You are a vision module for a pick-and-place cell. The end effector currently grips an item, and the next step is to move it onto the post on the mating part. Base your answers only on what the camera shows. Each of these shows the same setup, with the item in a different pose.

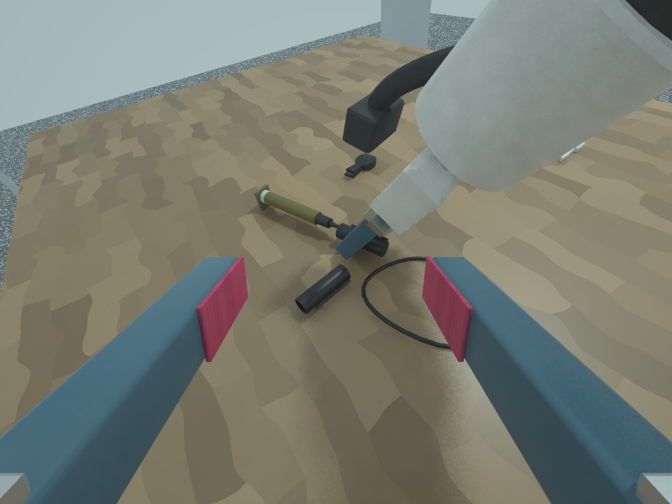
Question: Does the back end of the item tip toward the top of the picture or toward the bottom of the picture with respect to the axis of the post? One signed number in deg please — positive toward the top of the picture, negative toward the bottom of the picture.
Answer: 0
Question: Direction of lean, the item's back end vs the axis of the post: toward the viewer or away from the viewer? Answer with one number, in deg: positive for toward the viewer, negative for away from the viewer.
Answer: 0
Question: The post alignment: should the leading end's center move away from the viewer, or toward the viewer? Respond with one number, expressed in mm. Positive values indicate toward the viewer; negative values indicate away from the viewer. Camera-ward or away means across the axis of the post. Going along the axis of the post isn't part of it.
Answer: 1.7
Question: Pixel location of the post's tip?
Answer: (338, 226)

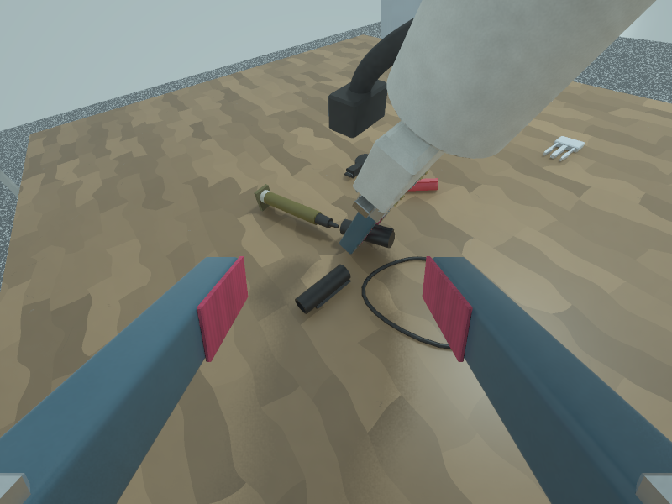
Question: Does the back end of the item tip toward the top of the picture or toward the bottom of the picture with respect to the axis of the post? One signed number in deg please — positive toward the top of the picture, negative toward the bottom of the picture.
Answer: 6
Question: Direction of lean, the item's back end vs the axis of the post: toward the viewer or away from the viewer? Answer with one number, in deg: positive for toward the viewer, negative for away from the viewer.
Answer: -1
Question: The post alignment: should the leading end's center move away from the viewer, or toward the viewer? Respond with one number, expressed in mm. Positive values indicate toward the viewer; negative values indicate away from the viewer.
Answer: 0.6
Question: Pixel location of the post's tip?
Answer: (338, 226)

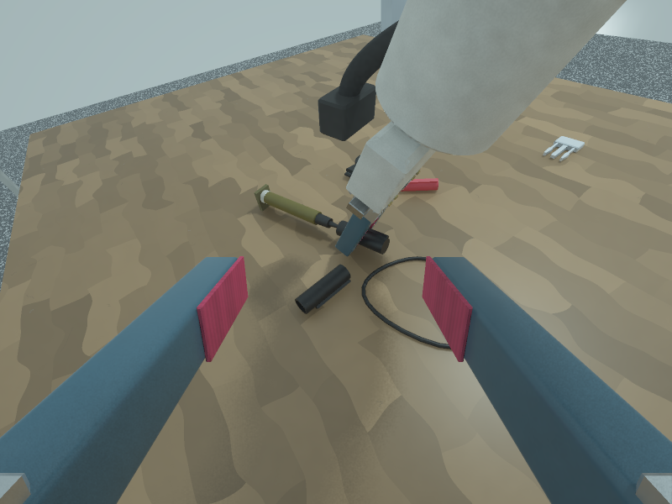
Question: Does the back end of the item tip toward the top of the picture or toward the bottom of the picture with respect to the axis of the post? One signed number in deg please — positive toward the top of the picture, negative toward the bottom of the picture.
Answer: 0
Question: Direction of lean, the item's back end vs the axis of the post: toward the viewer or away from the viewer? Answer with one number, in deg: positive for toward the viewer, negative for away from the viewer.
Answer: 0
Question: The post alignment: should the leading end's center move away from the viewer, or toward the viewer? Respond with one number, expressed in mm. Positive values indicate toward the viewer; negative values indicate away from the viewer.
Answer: 0.0
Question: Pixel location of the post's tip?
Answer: (338, 226)

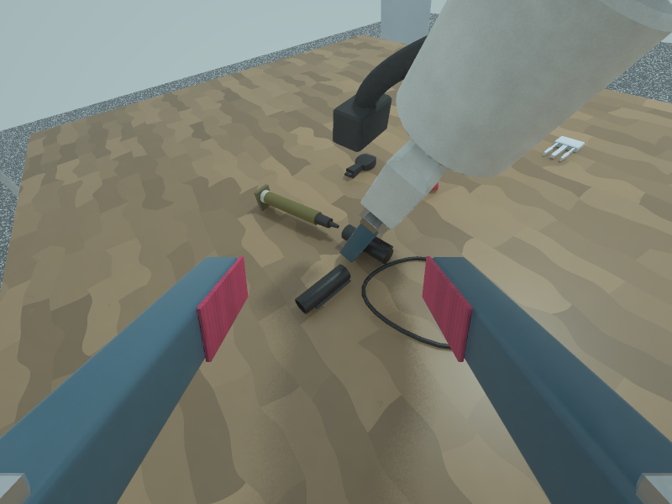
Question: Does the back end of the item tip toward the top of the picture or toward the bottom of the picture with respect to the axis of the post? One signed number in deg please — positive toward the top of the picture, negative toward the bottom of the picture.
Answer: -7
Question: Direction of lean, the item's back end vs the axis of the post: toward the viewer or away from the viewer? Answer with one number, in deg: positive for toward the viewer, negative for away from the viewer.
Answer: 0
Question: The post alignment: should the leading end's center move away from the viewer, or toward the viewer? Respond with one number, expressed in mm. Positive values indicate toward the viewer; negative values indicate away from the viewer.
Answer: 2.7
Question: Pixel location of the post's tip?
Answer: (338, 226)

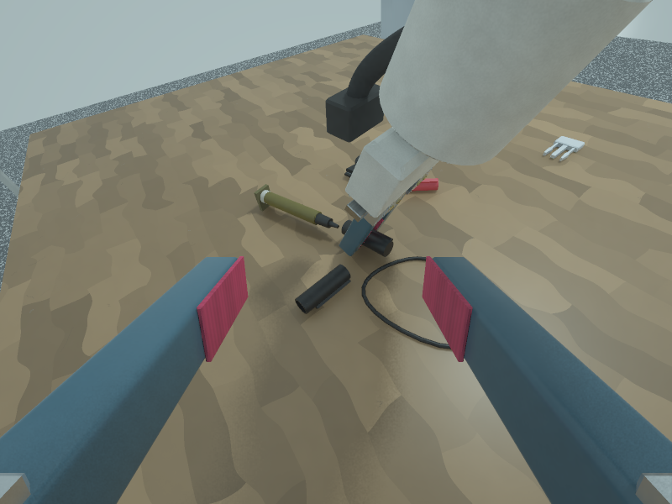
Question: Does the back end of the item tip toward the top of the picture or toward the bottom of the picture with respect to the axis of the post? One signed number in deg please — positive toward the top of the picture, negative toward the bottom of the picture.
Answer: -5
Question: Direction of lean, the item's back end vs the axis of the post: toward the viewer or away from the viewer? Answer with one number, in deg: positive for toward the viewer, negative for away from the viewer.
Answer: 3
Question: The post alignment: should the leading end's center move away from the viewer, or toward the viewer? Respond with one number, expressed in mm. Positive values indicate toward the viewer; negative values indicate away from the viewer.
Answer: 3.4
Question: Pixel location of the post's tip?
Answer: (338, 226)

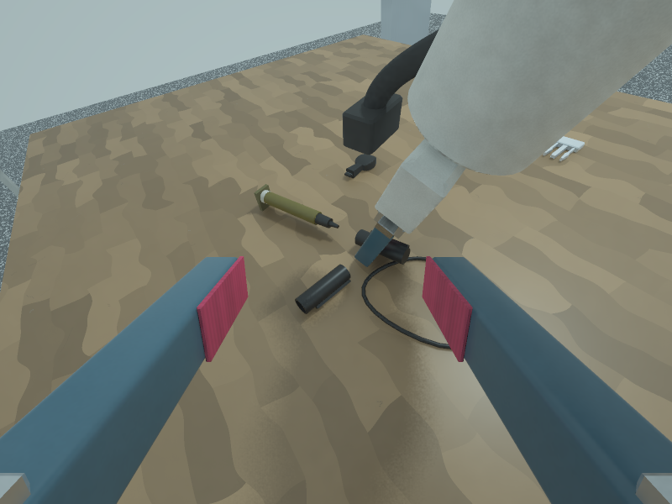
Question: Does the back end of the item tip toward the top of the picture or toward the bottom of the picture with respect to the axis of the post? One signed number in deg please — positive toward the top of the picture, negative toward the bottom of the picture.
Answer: 0
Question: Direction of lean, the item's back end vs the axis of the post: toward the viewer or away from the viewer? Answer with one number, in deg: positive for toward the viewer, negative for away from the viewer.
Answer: 3
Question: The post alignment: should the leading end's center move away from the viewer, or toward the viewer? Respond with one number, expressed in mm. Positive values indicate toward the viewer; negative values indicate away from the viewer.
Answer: 3.9
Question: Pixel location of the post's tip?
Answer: (338, 226)

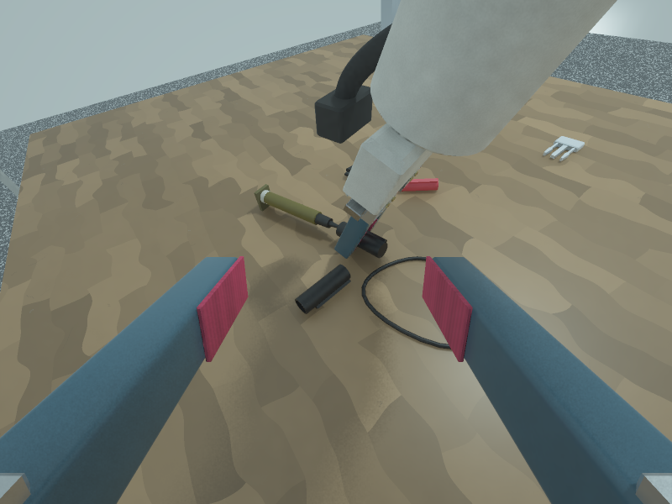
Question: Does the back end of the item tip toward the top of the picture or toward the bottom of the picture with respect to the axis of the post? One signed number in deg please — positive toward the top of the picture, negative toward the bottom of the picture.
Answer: -4
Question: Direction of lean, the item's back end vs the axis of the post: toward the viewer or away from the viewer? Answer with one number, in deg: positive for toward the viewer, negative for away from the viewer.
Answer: 4
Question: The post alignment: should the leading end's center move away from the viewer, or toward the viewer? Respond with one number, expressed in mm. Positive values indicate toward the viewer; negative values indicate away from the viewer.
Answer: 1.4
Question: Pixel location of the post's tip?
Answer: (338, 226)

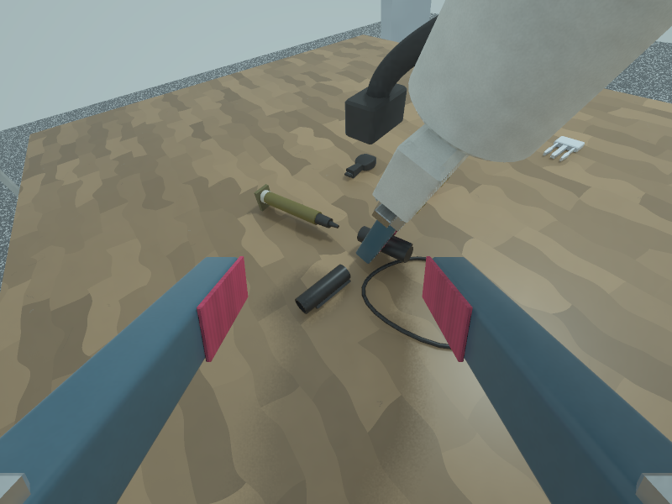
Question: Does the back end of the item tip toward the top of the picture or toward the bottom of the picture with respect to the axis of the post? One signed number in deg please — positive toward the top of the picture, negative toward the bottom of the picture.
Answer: -2
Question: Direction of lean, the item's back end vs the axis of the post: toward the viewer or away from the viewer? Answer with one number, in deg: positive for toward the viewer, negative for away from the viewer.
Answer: 3
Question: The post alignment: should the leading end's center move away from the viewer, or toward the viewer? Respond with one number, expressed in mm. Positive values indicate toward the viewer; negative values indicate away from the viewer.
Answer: 0.8
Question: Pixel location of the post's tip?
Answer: (338, 226)
